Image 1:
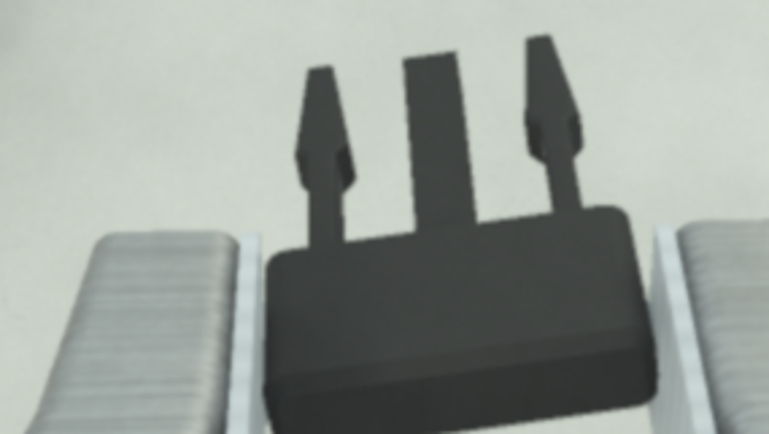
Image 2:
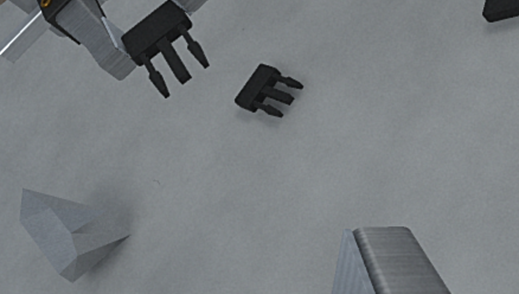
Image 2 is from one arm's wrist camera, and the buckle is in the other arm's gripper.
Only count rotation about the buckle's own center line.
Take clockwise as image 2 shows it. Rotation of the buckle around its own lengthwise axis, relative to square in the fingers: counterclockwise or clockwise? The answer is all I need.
clockwise

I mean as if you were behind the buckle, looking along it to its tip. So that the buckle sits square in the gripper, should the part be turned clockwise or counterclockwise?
clockwise

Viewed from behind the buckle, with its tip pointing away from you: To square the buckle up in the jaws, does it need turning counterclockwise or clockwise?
clockwise

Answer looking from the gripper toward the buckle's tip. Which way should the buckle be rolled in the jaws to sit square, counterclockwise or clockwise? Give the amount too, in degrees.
clockwise, 7.9°
